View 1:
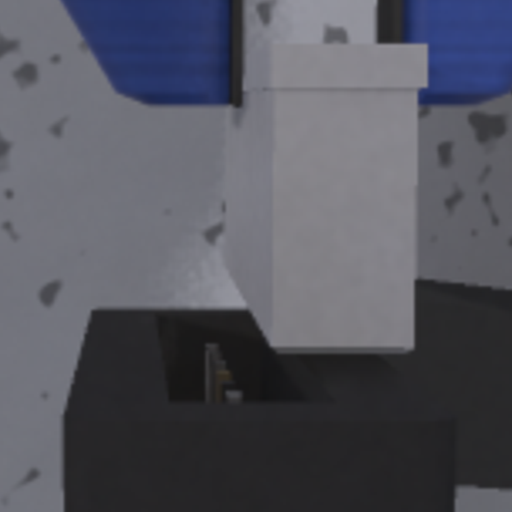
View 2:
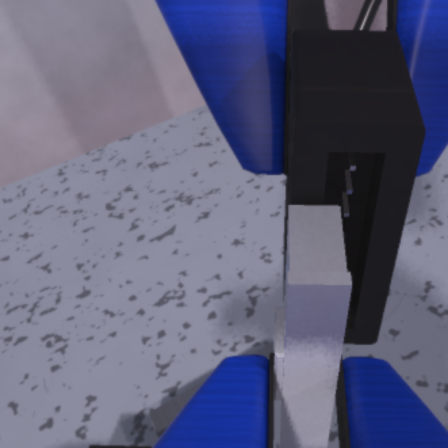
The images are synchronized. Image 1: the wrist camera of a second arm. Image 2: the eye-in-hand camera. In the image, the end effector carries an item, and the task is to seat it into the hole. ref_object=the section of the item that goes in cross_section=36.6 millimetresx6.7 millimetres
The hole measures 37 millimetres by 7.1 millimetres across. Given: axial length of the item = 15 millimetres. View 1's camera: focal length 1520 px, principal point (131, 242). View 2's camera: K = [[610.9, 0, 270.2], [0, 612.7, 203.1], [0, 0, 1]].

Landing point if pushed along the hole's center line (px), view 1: (299, 333)
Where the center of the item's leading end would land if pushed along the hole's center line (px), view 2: (306, 286)
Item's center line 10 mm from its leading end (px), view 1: (301, 134)

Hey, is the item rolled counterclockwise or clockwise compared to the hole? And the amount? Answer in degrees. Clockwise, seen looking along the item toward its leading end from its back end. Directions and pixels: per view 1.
0°
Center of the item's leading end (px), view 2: (306, 295)

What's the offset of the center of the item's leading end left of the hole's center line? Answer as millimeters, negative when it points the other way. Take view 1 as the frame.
-4.2
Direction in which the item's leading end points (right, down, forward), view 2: [0.01, -0.66, 0.75]
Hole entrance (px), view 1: (225, 348)
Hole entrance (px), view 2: (342, 253)
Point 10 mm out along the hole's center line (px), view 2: (348, 310)
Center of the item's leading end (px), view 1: (299, 304)
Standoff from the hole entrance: 1.7 mm

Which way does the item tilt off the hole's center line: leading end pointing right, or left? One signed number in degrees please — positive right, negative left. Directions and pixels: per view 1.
0

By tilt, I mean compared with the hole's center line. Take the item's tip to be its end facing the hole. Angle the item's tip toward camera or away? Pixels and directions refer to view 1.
toward

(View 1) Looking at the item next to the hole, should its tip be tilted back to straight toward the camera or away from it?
Its tip should be tilted back toward the camera.
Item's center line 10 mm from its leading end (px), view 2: (309, 351)

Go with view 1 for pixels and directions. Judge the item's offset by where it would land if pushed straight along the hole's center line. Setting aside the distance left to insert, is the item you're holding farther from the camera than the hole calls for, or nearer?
Farther

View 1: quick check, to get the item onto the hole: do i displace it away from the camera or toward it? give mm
toward the camera, 8.0 mm
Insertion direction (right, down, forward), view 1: [0.00, 1.00, 0.05]
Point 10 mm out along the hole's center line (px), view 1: (226, 164)

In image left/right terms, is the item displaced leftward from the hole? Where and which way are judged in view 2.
Yes

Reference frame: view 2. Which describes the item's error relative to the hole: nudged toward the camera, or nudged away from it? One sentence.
It's nudged away from the camera.
